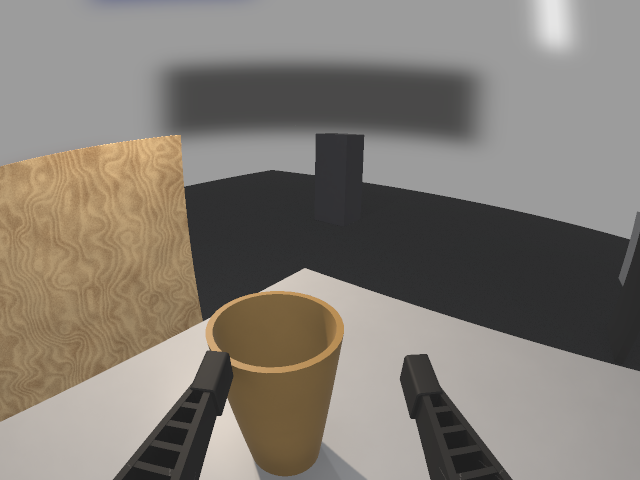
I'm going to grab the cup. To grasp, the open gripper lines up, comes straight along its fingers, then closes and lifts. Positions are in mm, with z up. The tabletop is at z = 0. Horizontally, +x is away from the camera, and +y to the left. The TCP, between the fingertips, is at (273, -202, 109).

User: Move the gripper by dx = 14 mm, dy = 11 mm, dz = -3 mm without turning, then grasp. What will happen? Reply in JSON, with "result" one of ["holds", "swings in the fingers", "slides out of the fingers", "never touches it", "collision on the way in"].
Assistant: {"result": "collision on the way in"}

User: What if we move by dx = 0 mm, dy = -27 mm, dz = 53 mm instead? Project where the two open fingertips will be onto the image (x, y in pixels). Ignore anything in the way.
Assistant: (293, 246) and (491, 248)

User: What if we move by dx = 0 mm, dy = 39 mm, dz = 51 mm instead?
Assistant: (119, 247) and (304, 252)

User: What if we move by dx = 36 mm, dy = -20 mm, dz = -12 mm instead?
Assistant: (288, 336) and (420, 335)
